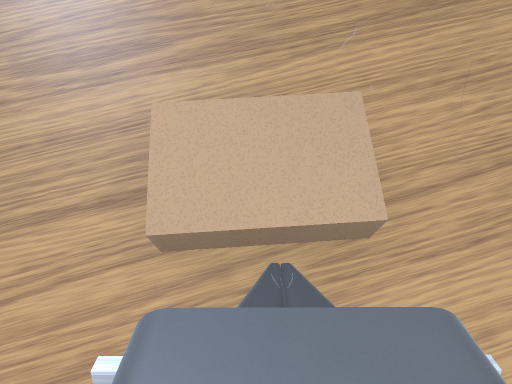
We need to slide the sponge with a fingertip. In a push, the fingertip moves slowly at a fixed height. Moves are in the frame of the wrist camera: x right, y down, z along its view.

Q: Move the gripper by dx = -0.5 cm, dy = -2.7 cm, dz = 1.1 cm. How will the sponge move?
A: It slides along with almost no turn.

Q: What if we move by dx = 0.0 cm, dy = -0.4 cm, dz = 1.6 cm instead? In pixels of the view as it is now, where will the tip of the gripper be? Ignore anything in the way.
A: [277, 250]

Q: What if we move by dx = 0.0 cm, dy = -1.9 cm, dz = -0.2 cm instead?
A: [280, 221]

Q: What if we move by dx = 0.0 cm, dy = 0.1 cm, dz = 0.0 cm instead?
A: [280, 269]
